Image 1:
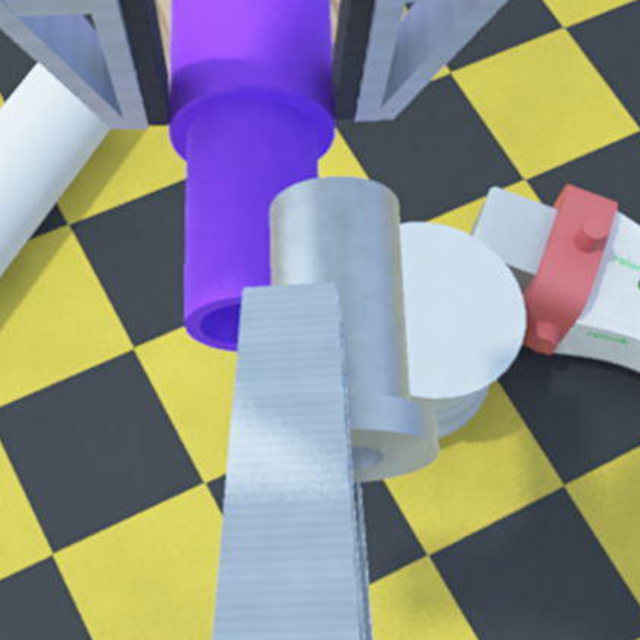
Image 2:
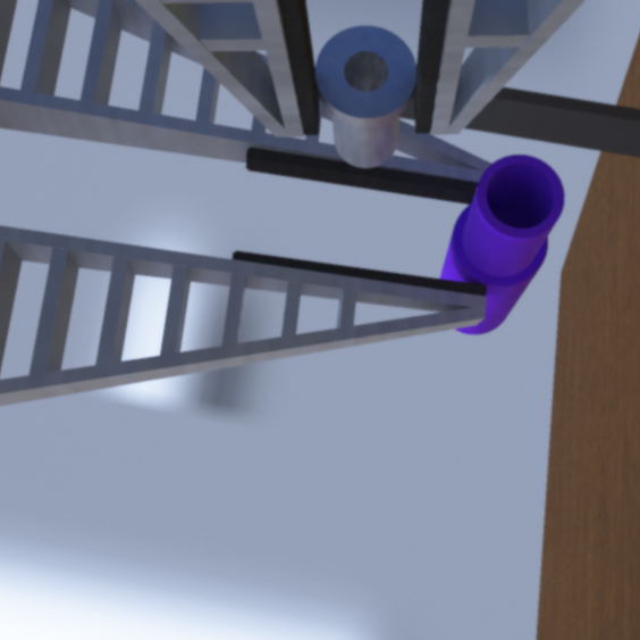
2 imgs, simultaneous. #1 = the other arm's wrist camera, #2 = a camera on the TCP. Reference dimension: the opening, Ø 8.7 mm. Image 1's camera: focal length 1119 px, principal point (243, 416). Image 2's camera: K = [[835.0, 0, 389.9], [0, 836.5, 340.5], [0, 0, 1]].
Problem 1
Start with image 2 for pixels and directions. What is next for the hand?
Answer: Shift the held insert 20.4 mm to the right and 3.2 mm nearer to the camera. Then push it straight in.
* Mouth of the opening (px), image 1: (254, 326)
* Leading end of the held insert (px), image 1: (333, 209)
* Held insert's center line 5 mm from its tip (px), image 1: (336, 282)
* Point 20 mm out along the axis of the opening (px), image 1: (256, 574)
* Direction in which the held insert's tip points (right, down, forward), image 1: [-0.01, -0.95, 0.32]
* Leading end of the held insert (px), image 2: (366, 138)
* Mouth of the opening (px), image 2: (520, 195)
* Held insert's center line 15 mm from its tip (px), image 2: (366, 76)
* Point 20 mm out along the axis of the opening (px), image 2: (554, 123)
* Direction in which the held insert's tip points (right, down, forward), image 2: [-0.03, 0.20, 0.98]
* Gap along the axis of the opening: 1.1 mm
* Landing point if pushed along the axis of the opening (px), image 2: (366, 141)
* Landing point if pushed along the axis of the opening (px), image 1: (333, 194)
